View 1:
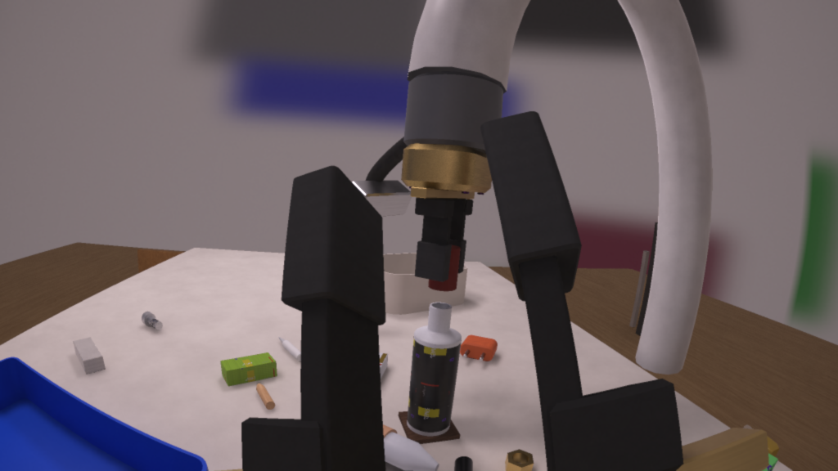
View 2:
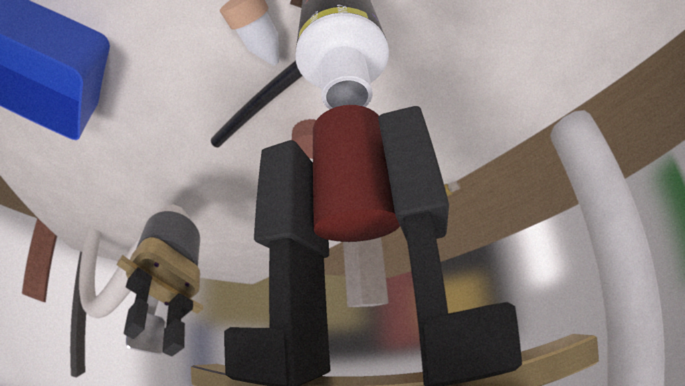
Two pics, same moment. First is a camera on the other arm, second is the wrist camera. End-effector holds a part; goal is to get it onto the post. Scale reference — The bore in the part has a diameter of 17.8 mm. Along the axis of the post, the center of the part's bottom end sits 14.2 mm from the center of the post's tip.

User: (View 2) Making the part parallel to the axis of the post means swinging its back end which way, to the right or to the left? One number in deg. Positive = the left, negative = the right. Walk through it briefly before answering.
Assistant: Leading end at [348, 129]
30 mm back along its center line: [358, 227]
If it were straight, that would be at [357, 227]
The difference has a component of 0.4 px to the right
At about 4.25 px/mm, that's 0.4 / 4.25 = 0.1 mm
Its back end leans asin(0.1 / 30) = 0° that way
=> 0
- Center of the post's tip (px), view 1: [440, 305]
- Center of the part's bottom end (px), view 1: [442, 287]
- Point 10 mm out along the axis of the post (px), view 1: [442, 292]
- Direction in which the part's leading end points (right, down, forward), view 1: [-0.07, 0.99, 0.12]
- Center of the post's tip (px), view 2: [347, 96]
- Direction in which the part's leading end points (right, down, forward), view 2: [-0.07, -0.88, 0.47]
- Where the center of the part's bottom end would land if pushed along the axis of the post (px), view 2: [344, 97]
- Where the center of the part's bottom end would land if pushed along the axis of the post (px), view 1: [440, 305]
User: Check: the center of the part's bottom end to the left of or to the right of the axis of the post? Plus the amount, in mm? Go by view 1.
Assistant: 0.2 mm left
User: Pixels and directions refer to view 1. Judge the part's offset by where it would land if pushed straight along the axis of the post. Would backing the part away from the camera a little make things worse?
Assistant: No
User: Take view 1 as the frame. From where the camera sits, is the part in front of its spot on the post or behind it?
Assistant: in front
